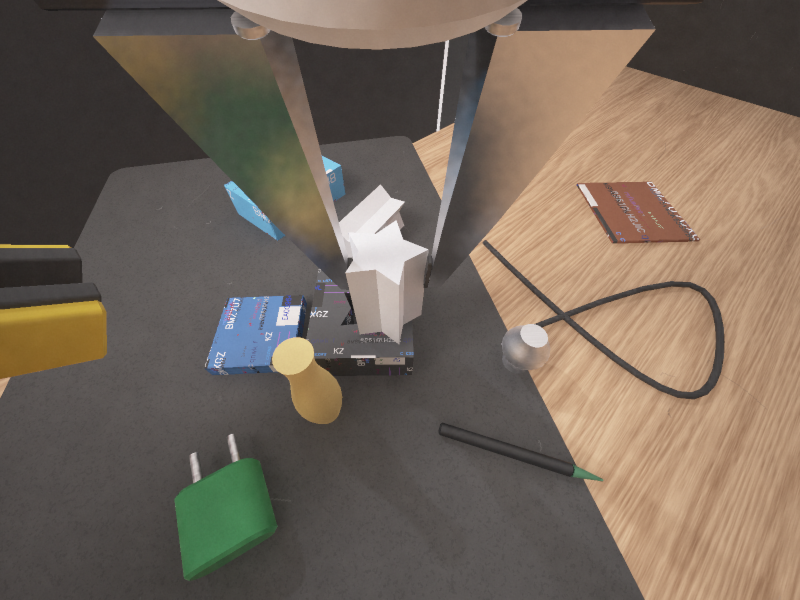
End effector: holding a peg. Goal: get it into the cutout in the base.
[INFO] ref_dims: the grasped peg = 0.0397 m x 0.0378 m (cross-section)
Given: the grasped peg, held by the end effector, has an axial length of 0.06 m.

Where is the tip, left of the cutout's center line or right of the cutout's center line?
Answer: Right

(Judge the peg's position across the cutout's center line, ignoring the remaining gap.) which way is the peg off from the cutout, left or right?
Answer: right

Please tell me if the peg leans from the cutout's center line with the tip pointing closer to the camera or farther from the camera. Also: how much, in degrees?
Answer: 3° farther

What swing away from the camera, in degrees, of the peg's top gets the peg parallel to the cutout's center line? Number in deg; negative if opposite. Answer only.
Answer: 3

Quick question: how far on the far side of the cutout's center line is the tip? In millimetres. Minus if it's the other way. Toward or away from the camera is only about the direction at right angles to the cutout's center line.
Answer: -9

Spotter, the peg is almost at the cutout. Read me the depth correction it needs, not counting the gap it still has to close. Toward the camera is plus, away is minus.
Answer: -9 mm
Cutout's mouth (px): (369, 308)
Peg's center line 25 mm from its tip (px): (386, 293)
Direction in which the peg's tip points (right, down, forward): [0.00, 0.54, 0.84]
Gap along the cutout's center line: 3 mm
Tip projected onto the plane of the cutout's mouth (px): (387, 318)
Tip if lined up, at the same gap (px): (369, 305)
